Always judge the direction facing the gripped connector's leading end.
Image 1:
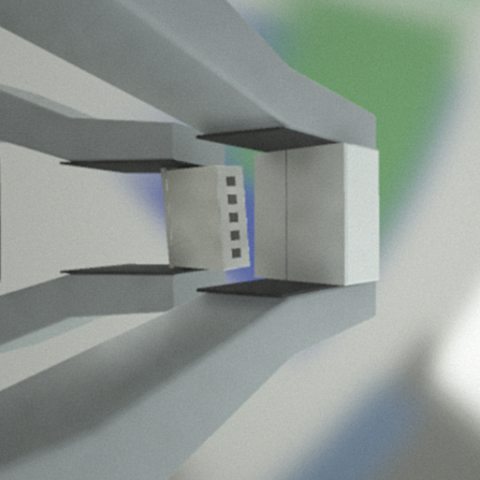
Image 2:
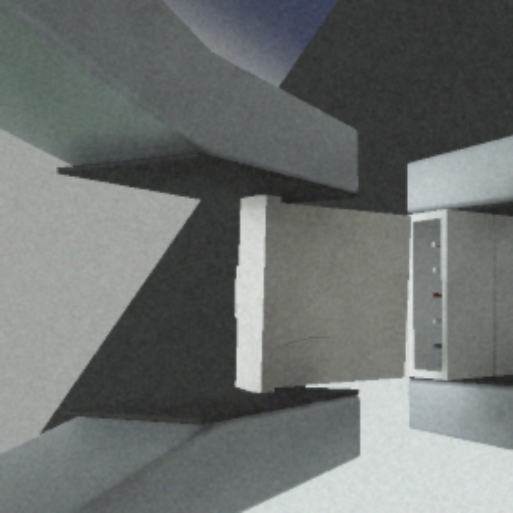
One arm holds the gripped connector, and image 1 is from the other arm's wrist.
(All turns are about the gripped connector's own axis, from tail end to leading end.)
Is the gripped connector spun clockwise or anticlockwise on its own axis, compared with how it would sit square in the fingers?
anticlockwise
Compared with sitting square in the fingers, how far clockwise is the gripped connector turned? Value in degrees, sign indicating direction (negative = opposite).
-5
